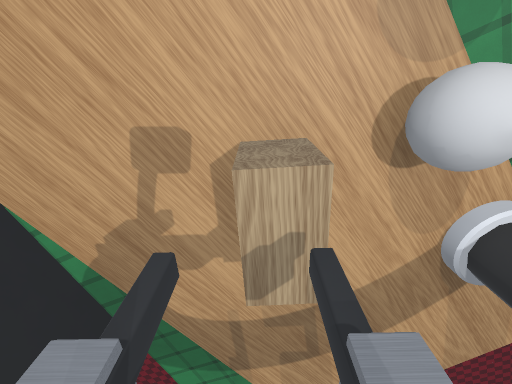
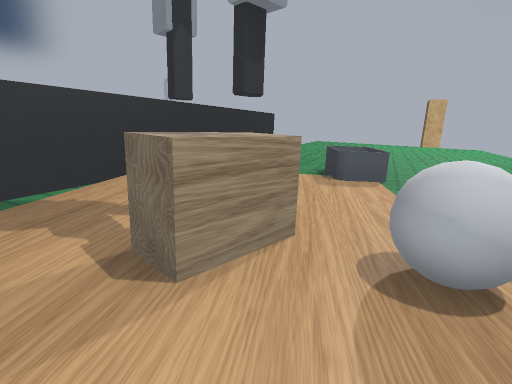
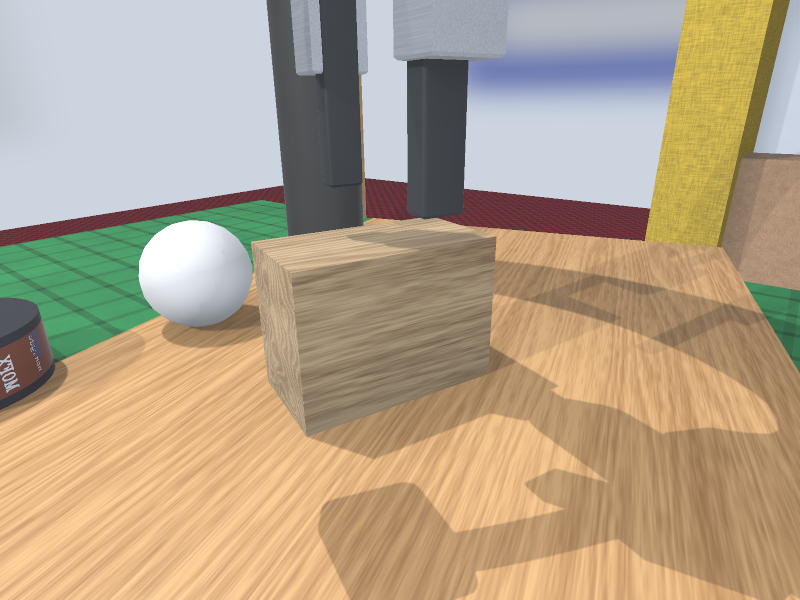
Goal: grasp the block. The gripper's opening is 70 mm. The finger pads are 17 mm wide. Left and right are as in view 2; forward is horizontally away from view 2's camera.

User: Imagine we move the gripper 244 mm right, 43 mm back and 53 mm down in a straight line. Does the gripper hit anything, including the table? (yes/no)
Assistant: no
